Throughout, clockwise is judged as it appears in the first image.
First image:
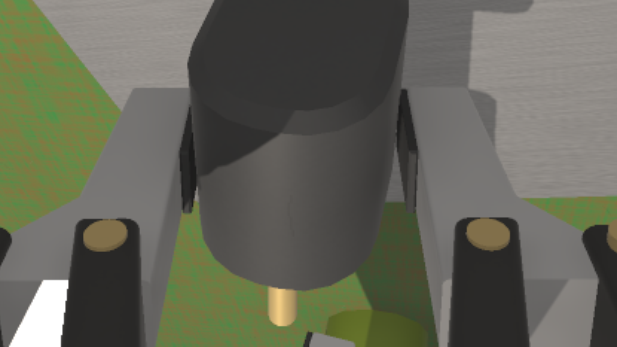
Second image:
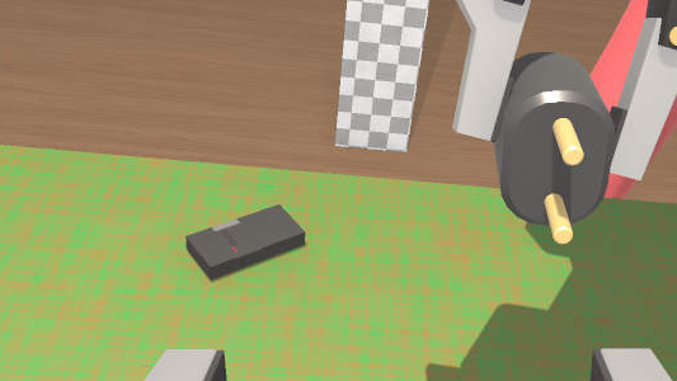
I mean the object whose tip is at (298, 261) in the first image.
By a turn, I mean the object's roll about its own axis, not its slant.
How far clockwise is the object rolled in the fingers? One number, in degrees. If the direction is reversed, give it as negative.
14
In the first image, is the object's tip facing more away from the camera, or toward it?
Away
